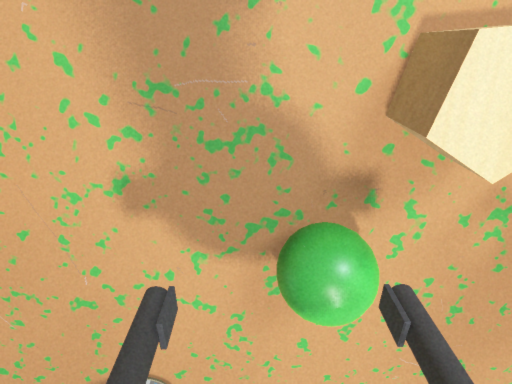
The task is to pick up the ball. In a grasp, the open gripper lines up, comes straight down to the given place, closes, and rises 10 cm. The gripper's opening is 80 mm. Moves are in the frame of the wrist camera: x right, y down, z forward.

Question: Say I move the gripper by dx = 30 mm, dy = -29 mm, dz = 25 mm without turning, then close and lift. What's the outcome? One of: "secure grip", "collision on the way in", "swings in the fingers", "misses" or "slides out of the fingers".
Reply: misses
